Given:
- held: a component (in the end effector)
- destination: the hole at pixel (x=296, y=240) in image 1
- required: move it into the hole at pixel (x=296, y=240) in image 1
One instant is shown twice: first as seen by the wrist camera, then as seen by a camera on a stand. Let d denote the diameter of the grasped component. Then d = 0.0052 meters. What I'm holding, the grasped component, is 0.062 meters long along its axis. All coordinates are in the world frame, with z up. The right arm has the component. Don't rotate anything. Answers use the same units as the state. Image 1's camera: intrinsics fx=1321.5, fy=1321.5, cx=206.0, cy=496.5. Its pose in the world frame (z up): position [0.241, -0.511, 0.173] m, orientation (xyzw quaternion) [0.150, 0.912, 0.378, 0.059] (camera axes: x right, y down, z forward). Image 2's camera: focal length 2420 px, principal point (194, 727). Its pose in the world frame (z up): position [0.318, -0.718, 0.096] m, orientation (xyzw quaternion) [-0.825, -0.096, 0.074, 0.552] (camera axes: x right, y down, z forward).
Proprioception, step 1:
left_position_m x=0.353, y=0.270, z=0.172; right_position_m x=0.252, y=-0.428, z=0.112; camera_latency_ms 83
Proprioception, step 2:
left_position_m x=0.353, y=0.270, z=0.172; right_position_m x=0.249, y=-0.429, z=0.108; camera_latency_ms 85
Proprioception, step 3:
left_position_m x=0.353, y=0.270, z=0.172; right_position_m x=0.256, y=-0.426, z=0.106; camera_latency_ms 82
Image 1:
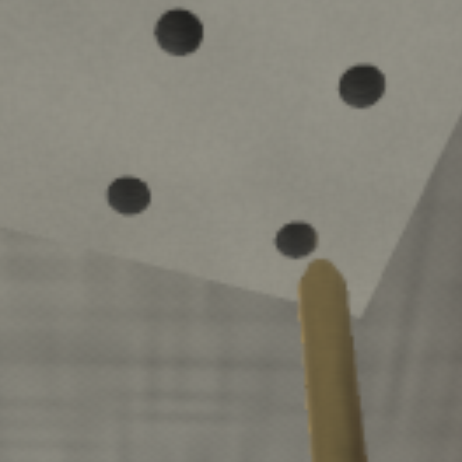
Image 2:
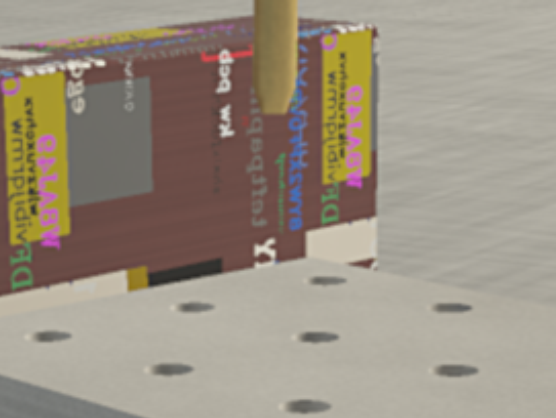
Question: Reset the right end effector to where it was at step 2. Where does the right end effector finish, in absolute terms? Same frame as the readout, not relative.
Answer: x=0.249, y=-0.429, z=0.108
